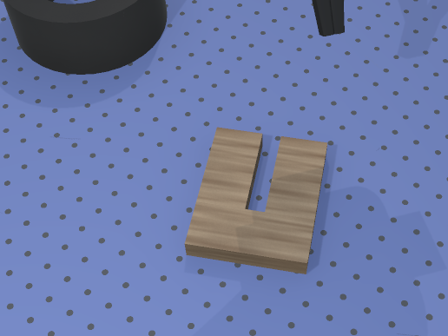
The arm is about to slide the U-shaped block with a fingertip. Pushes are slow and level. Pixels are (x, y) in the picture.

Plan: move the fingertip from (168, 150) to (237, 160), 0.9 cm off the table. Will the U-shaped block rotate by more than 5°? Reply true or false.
true
